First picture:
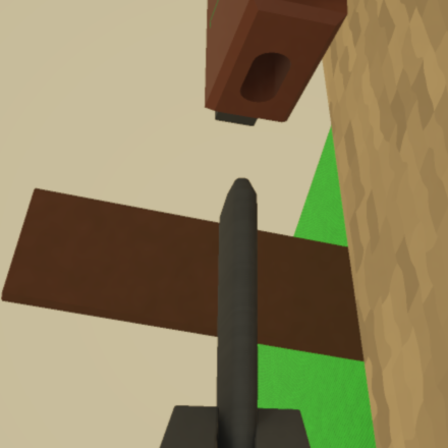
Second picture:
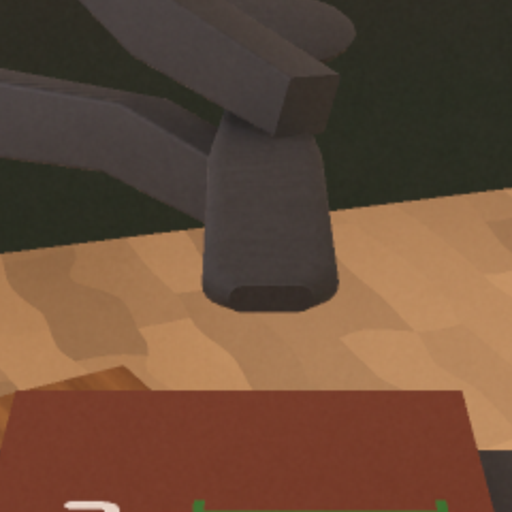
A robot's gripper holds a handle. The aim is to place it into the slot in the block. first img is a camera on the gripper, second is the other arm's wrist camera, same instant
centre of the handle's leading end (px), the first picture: [237, 188]
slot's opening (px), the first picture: [264, 78]
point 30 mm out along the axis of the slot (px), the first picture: [265, 210]
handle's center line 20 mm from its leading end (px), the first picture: [237, 286]
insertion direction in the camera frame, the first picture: [0.00, -0.90, 0.43]
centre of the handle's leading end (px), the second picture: [271, 299]
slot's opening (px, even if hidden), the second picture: [269, 477]
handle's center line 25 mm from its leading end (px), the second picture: [267, 210]
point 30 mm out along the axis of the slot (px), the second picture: [264, 333]
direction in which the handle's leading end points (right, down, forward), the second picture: [0.00, 0.30, -0.95]
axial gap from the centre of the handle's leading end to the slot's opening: 25.8 mm
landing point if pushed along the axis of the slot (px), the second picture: [276, 419]
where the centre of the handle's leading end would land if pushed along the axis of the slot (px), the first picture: [238, 75]

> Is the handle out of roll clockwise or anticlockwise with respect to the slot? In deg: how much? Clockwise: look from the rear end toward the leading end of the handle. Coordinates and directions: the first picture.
1 degree clockwise

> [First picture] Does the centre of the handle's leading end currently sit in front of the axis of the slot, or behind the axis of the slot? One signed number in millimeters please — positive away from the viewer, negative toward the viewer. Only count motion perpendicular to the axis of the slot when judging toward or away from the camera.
-1.0

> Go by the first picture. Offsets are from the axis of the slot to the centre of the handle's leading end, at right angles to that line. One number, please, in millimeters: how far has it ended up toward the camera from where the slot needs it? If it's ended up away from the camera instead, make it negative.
+1.0 mm

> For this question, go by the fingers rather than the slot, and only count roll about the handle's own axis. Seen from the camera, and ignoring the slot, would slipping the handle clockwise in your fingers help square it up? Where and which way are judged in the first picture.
No

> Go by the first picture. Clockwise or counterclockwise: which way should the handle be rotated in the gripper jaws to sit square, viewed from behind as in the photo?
Counterclockwise

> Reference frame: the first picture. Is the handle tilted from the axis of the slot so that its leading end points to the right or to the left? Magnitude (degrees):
0 degrees
